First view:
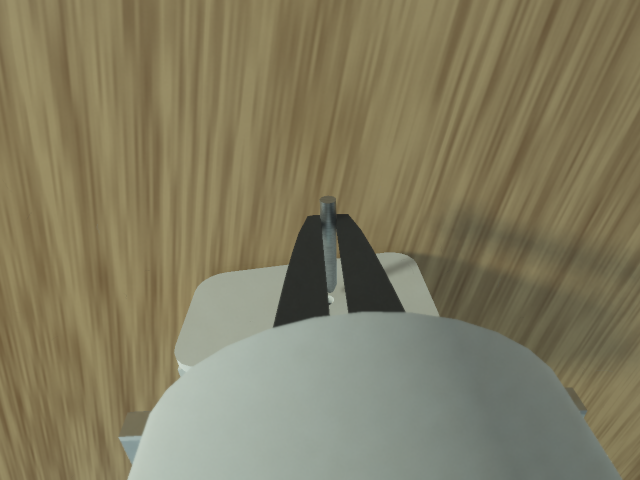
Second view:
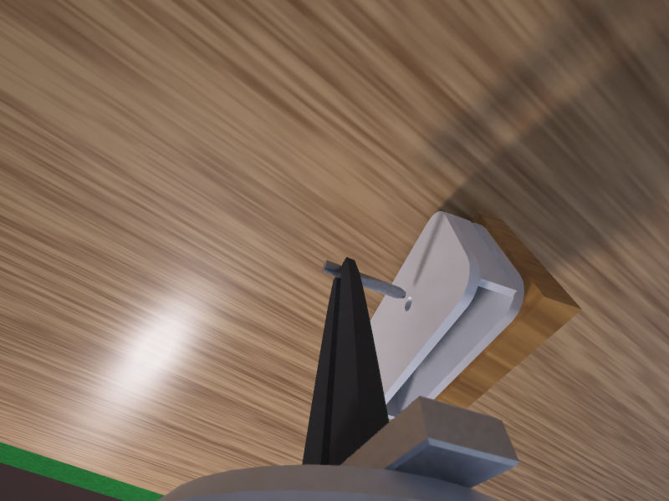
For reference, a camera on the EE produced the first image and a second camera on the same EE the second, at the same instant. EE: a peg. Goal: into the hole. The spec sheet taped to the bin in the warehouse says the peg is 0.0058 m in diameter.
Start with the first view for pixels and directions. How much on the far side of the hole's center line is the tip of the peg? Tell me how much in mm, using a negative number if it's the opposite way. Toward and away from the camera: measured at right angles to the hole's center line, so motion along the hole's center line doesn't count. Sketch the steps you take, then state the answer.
The first view: tip at [329, 290], hole at [325, 300]
The second view: tip at [404, 295], hole at [408, 304]
Let g be the gap along the axis, d the offset away from the first view's camera, and s the offset to the right in the first view
s ≈ 2.4 mm
In the first view it looks 3.9 mm out along the axis: 0.79 g + 0.61 d - 0.01 s = 3.9
In the second view it looks -3.5 mm across the axis (down is positive): -0.6 d - 0.8 s = -3.5
Solving: g = 2.9 mm, d = 2.6 mm
Answer: 2.6

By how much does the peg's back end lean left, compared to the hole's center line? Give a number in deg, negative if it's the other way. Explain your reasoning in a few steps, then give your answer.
Tip at [329, 290]
30 mm back along its center line: [328, 225]
If it were straight, that would be at [320, 224]
The difference has a component of 7.3 px right
At about 2.76 px/mm, that's 7.3 / 2.76 = 2.6 mm
Its back end leans asin(2.6 / 30) = 5° that way, so its tip points left
Answer: -5

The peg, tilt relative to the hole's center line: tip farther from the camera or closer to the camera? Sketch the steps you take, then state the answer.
Tip at [329, 290]
30 mm back along its center line: [328, 225]
If it were straight, that would be at [320, 224]
The difference has a component of 2.2 px closer to the camera
At about 1.28 px/mm, that's 2.2 / 1.28 = 1.7 mm
Its back end leans asin(1.7 / 30) = 3° that way, so its tip points farther from the camera
Answer: Farther

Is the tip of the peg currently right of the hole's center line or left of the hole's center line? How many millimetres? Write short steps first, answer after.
Tip at [329, 290], hole at [325, 300]
Gap along the axis ≈ 2.9 mm
Pushed straight in, it lands at [330, 295]
Its miss has a component of 5.9 px right
Scale that way ≈ 2.5 px/mm
Offset = 5.9 / 2.5 = 2.4 mm
Answer: Right, 2.4 mm
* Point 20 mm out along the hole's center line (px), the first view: [319, 258]
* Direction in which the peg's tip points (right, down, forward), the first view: [0.03, 0.84, 0.54]
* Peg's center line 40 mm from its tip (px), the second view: [325, 266]
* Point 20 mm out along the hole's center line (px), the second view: [368, 291]
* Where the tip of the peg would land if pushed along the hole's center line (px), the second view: [409, 296]

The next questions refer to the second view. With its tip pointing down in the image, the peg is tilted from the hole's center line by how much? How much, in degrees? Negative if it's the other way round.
2

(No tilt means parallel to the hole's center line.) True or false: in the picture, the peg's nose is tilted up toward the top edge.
False
